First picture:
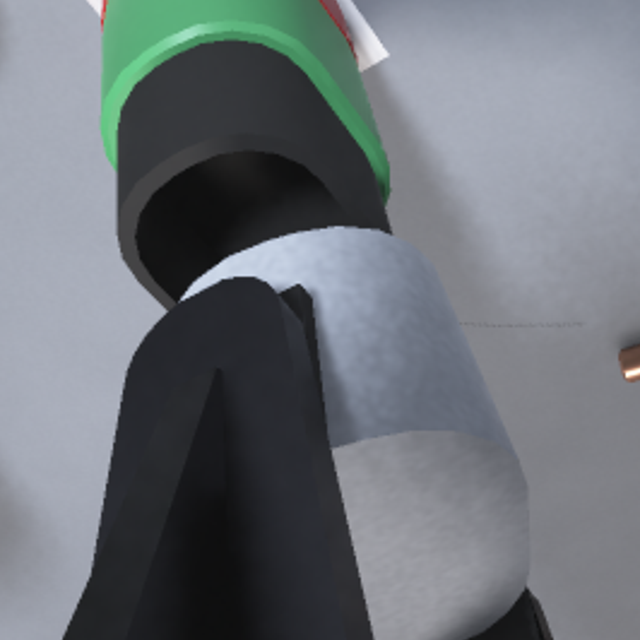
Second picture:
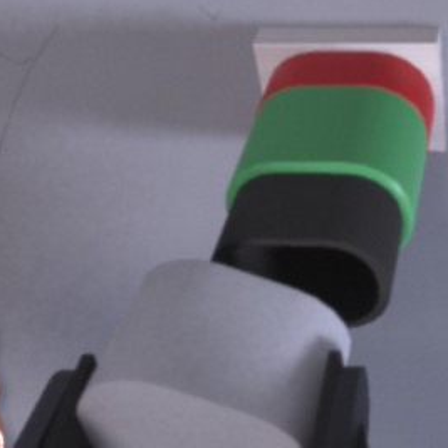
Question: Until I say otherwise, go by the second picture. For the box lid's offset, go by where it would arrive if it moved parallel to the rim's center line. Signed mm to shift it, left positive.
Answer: -5.4 mm
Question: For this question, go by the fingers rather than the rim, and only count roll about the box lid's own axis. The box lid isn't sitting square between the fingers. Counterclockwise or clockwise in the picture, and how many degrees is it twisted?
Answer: Clockwise, 21°
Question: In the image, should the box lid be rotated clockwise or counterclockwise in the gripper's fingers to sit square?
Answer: counterclockwise
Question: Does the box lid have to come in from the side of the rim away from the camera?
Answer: Yes
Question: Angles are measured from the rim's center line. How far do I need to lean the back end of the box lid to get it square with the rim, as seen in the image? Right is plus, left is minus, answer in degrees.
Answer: 4°
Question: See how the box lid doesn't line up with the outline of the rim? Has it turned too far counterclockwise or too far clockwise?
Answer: clockwise
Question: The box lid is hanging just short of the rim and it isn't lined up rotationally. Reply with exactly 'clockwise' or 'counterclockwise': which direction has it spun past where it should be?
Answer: clockwise
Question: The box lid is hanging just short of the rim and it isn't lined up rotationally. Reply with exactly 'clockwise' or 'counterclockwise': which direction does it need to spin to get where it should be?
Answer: counterclockwise
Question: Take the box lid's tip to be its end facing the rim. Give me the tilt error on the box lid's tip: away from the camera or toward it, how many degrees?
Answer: Toward the camera, 5°
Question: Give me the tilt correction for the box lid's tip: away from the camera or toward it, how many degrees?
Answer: Away from the camera, 5°
